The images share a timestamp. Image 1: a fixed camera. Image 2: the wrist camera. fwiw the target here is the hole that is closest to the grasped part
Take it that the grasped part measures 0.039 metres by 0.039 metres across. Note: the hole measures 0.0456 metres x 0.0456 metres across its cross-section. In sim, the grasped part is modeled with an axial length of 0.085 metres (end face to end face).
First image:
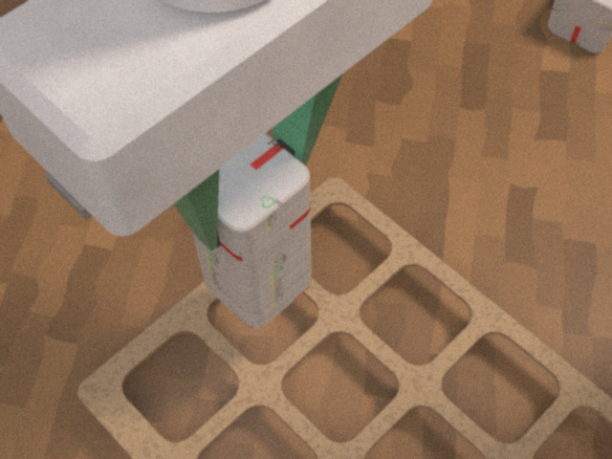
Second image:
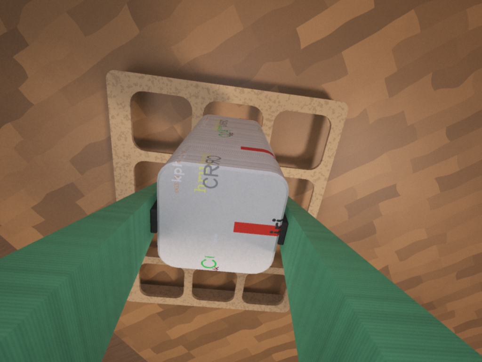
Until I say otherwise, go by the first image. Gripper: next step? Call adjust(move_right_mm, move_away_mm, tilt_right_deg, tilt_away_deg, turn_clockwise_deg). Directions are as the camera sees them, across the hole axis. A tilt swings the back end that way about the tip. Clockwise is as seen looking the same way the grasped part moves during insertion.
adjust(0.4, 1.3, 0, 0, 0)
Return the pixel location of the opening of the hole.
(263, 312)
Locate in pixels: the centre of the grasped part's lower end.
(257, 280)
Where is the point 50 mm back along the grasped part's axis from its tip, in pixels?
(250, 223)
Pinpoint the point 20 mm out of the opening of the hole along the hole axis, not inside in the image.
(260, 294)
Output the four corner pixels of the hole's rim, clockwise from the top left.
(198, 312), (265, 256), (327, 312), (260, 373)
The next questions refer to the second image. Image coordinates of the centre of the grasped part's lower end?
(228, 147)
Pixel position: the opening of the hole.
(231, 133)
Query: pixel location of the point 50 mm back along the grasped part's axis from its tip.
(224, 179)
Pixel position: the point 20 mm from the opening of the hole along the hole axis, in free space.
(230, 140)
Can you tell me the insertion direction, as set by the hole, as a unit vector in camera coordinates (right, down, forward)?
[-0.02, -0.39, 0.92]
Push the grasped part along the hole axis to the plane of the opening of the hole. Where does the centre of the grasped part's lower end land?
(229, 134)
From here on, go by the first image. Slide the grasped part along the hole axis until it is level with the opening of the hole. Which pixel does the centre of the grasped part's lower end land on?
(262, 315)
